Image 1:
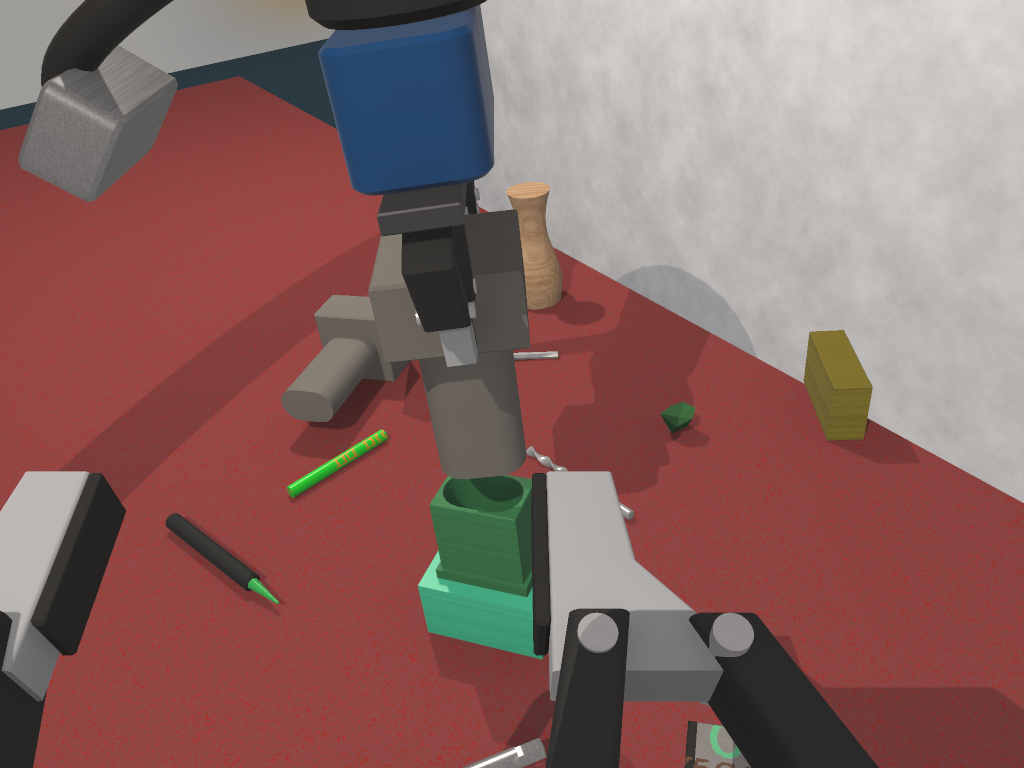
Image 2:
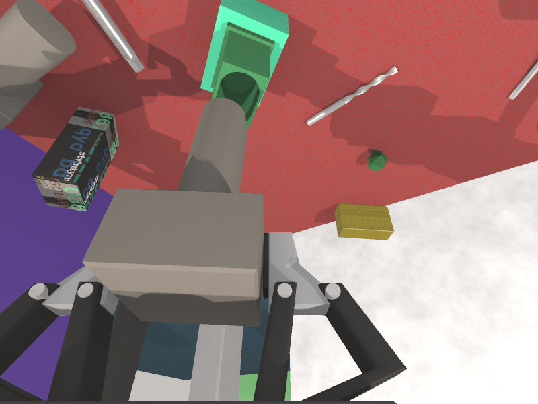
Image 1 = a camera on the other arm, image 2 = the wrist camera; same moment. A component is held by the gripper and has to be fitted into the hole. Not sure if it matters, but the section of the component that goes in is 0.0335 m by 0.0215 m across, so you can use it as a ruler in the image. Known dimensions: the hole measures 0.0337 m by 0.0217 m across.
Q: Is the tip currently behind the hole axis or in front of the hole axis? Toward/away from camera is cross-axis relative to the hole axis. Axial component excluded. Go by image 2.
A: behind

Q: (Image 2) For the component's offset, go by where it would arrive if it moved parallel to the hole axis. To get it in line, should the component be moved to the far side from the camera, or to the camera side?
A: To the camera side, 3.3 mm.

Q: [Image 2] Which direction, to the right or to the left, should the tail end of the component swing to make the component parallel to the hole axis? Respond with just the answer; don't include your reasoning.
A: right

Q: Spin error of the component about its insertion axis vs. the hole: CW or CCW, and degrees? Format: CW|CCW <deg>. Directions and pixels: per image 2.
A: CCW 22

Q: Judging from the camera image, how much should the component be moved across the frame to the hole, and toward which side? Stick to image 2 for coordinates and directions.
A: 3.2 mm toward the right

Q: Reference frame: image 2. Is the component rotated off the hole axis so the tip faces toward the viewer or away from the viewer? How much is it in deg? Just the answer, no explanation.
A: 0 degrees
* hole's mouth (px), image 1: (483, 491)
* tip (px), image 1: (483, 458)
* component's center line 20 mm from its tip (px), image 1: (476, 418)
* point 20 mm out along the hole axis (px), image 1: (477, 452)
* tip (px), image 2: (225, 127)
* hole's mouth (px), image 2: (235, 100)
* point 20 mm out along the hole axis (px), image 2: (232, 123)
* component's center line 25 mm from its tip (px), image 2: (218, 160)
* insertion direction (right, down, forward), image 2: [0.02, -0.78, 0.62]
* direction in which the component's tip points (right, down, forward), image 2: [0.05, -0.78, 0.63]
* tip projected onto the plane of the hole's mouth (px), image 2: (229, 104)
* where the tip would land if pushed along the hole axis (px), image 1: (489, 497)

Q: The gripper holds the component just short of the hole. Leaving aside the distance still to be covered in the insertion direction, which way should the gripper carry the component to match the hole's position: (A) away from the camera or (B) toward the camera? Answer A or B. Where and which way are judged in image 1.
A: A
